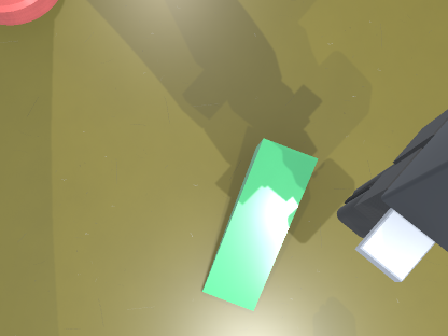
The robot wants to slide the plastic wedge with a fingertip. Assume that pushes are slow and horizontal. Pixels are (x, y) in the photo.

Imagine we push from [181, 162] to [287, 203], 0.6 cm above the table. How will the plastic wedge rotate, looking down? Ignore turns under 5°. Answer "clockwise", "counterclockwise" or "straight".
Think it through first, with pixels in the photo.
In the photo, it goes mostly right.
The center of mass is at [264, 208].
The push's line passes above the center of mass.
Pushing right, above the center of mass, turns it clockwise.
Answer: clockwise
